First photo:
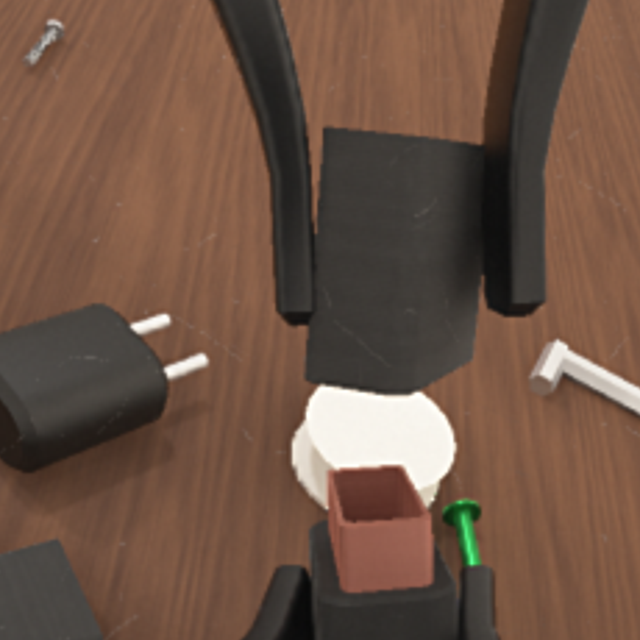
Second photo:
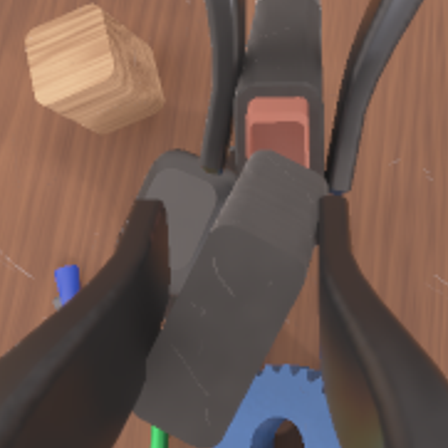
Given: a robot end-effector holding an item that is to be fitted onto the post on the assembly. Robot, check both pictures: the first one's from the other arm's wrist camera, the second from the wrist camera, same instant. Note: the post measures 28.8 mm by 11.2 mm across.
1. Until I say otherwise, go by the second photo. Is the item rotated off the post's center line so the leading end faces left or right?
right
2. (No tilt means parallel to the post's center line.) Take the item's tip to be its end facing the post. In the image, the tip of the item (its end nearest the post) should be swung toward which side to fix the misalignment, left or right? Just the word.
left
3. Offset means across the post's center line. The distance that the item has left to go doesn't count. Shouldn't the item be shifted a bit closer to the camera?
Yes
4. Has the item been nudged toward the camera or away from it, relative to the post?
Away from it
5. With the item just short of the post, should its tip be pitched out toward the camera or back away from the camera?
Out toward the camera
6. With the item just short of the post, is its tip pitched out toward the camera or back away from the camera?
Back away from the camera
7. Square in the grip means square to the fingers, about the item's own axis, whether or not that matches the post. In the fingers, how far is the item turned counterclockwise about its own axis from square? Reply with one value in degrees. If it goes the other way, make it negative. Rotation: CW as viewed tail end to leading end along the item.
-27
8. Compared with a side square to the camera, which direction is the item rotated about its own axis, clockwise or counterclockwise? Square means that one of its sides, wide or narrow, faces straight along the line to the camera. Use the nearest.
clockwise
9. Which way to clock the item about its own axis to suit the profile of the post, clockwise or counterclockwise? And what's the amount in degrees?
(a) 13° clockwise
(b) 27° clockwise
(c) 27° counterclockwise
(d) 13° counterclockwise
c
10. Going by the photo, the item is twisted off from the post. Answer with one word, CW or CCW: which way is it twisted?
CW
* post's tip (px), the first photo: (374, 492)
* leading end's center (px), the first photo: (395, 369)
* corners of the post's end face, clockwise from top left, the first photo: (325, 469), (402, 463), (433, 520), (339, 528)
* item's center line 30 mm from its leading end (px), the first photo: (416, 140)
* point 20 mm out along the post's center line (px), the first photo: (369, 342)
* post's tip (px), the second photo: (278, 187)
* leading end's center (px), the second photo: (254, 242)
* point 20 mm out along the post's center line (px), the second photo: (274, 241)
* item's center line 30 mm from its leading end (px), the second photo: (215, 338)
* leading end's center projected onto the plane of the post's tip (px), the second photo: (259, 199)
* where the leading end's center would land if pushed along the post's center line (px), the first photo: (398, 486)
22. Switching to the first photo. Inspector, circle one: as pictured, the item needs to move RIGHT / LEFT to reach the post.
Left
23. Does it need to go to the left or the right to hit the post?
left
